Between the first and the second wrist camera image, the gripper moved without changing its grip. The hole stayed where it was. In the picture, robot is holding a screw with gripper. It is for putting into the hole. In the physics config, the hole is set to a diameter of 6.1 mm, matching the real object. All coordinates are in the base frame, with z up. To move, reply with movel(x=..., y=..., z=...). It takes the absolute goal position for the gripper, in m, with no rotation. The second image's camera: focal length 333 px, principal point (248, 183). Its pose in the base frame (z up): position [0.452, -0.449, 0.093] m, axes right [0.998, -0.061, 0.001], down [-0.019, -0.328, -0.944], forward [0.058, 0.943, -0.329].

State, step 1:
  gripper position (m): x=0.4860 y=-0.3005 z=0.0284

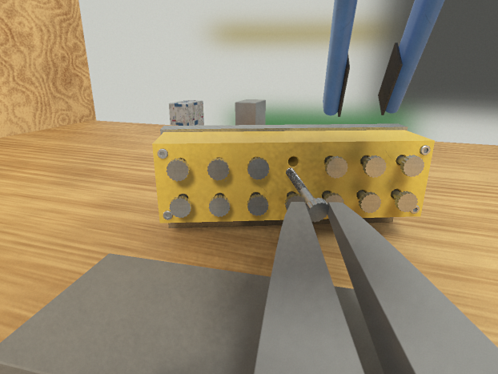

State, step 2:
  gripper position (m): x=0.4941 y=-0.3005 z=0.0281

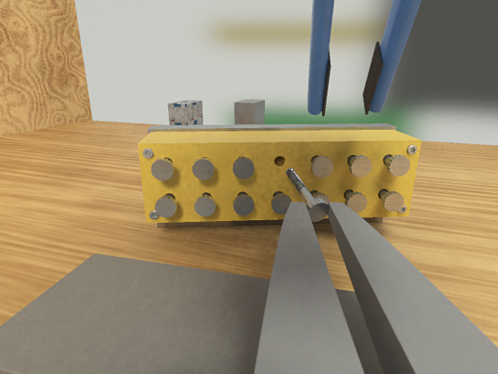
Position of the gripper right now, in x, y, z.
x=0.4941 y=-0.3005 z=0.0281

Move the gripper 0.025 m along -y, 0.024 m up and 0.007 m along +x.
movel(x=0.5011, y=-0.3255, z=0.0521)

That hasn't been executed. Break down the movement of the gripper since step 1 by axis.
x=0.0081 y=0.0000 z=-0.0003
